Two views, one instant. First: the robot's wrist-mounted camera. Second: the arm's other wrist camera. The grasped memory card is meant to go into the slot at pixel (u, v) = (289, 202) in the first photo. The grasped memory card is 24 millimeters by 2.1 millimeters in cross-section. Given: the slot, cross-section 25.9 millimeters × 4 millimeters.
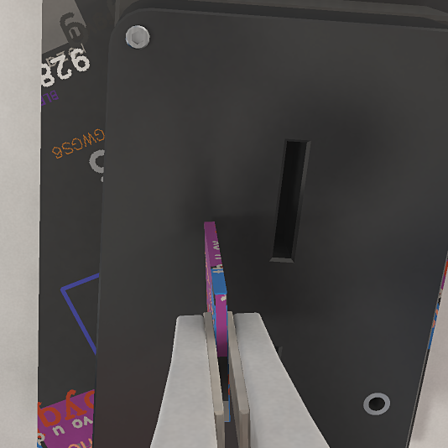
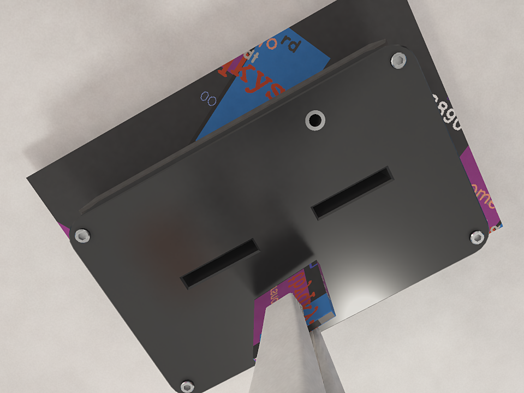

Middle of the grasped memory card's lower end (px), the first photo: [210, 274]
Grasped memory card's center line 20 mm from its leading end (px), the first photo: [217, 323]
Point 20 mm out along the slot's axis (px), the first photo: [307, 245]
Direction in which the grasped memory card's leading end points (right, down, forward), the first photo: [-0.01, -0.27, 0.96]
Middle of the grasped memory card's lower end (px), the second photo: [286, 282]
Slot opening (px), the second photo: [220, 264]
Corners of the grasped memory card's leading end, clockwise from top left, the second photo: [254, 299], [316, 259], [319, 264], [258, 304]
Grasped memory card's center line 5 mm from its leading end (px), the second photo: [287, 289]
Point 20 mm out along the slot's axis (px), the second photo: [217, 291]
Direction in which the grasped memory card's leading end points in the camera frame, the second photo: [-0.01, -0.27, 0.96]
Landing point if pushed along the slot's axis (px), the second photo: [285, 278]
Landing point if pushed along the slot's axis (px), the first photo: [210, 268]
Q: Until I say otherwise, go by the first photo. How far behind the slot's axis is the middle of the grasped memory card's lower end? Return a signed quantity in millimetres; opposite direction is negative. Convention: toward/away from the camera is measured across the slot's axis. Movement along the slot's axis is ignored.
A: 11
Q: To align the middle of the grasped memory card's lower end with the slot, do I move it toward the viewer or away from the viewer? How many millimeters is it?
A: 11 mm toward
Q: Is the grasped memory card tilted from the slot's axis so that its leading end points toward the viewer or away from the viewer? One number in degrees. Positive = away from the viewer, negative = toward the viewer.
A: 2.7
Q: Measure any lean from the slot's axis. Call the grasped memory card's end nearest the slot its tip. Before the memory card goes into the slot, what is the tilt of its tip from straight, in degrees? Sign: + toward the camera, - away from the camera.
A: -2.7°
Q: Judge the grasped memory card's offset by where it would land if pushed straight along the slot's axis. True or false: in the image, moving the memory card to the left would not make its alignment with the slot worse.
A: False
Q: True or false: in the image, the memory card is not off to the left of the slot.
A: False
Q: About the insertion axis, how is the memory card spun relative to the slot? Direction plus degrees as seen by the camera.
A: CCW 6.5°
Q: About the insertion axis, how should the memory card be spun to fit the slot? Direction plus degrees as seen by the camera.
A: CW 6.5°
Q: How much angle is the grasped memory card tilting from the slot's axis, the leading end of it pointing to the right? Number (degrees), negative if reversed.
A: -1.0
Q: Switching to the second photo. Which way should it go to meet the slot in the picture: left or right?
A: Left
